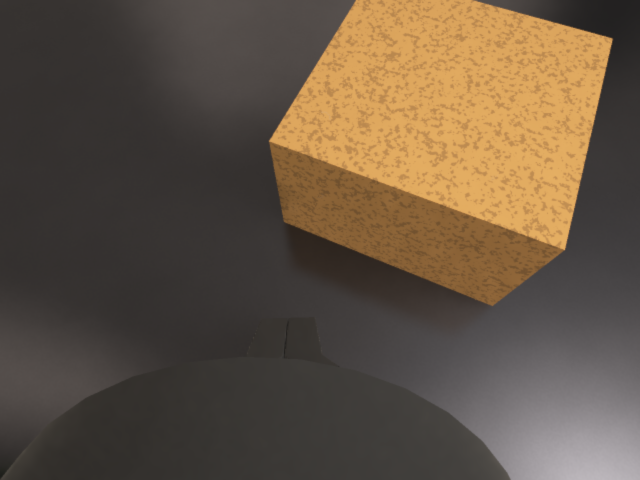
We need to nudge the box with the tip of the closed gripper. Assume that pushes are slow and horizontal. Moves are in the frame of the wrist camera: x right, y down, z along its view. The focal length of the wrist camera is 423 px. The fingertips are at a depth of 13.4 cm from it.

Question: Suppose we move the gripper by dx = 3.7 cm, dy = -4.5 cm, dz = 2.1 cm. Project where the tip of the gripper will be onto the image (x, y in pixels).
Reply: (394, 199)

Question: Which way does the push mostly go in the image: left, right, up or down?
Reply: up

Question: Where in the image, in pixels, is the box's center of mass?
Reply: (432, 139)

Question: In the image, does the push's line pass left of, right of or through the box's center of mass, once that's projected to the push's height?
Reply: Through it

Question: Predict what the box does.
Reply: It slides along with almost no turn.

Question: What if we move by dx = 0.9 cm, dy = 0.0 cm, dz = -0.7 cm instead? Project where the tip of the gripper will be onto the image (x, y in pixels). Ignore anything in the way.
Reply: (317, 341)

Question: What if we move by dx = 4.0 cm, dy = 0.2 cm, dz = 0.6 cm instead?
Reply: (411, 338)

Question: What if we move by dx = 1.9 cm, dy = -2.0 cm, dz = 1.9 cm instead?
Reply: (346, 270)
